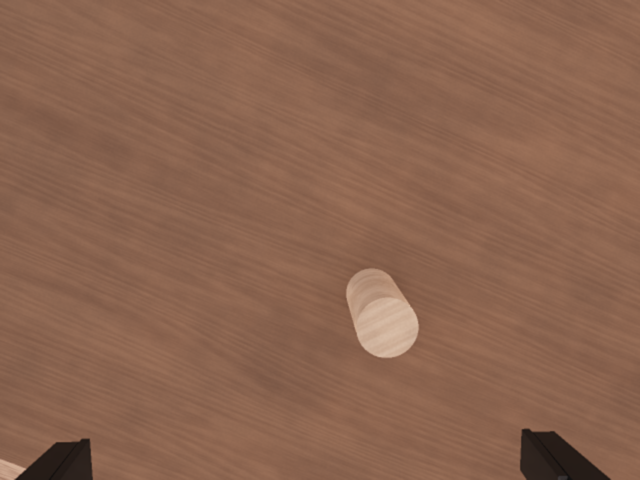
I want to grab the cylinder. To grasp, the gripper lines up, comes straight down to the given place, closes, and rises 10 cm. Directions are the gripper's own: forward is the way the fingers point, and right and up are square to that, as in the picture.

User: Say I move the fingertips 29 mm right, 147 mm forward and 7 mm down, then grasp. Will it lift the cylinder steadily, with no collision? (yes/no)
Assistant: yes
